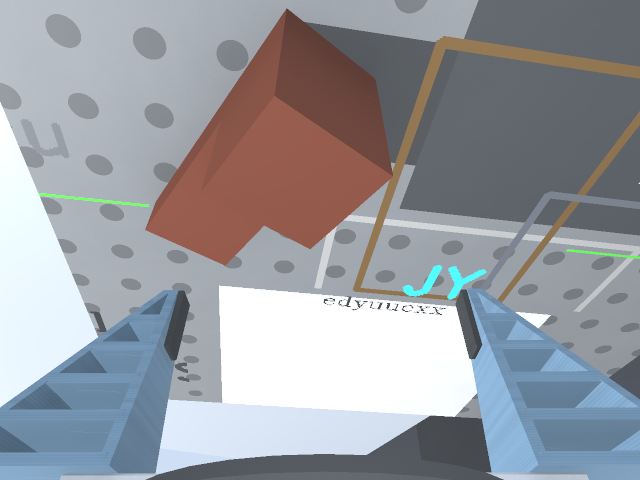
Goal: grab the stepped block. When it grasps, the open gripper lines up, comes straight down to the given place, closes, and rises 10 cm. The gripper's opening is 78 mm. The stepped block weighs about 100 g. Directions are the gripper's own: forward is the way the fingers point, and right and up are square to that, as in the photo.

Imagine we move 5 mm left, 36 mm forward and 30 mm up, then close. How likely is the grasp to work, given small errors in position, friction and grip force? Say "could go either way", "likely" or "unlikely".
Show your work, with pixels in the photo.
Open fingertips: [172, 137] and [437, 135]
Their height above the table: 32 mm
Way in: clear.
The fingers overlap it by 21 mm from their tips.
Width at the pads: 50 mm
Once gripped, the pads press on it about 10° from head-on.
Weight: about 100 g
Center of mass: [267, 155], 21 mm horizontally from the middle of where it's gripped
The pads can hold that.
Answer: likely
